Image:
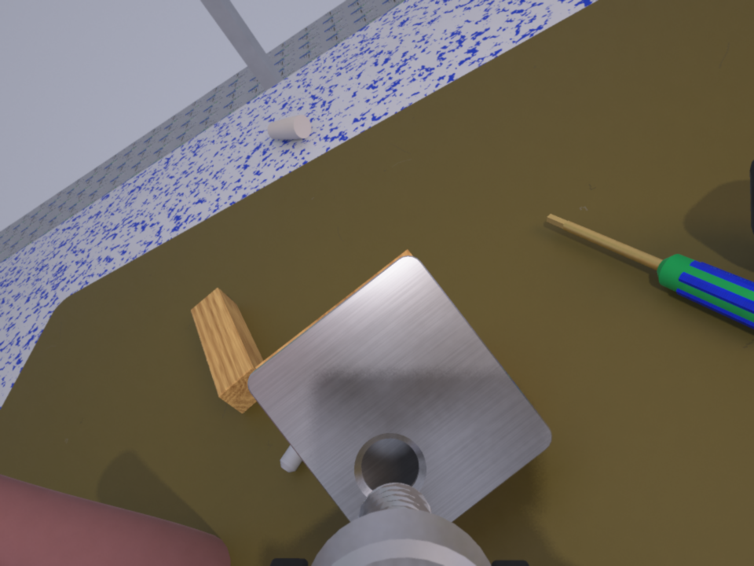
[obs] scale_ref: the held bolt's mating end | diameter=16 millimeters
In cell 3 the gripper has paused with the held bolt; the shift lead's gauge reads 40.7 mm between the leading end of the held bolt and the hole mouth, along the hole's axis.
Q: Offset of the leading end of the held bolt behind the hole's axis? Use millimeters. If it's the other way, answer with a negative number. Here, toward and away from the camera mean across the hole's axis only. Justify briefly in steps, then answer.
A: Tip at [395, 518], hole at [390, 469]
Gap along the axis ≈ 40.7 mm
Pushed straight in, it lands at [391, 454]
Its miss has a component of 14.9 px toward the viewer
Scale that way ≈ 3.43 px/mm
Offset = 14.9 / 3.43 = 4.3 mm
=> -4.3
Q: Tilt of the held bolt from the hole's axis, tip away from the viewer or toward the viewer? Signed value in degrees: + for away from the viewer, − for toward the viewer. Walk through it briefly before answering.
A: Tip at [395, 518]
10 mm back along its center line: [397, 542]
If it were straight, that would be at [397, 542]
The difference has a component of 0.0 px toward the viewer
At about 5.24 px/mm, that's 0.0 / 5.24 = 0.0 mm
Its rear end leans asin(0.0 / 10) = 0° that way
=> 0
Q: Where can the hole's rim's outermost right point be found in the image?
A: [419, 467]
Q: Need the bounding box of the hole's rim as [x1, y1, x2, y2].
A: [360, 439, 419, 498]
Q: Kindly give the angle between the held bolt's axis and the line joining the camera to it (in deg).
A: 25°
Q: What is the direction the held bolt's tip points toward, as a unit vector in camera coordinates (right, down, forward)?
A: [0.01, 0.01, 1.00]
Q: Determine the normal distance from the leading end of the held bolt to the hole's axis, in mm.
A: 4.4 mm
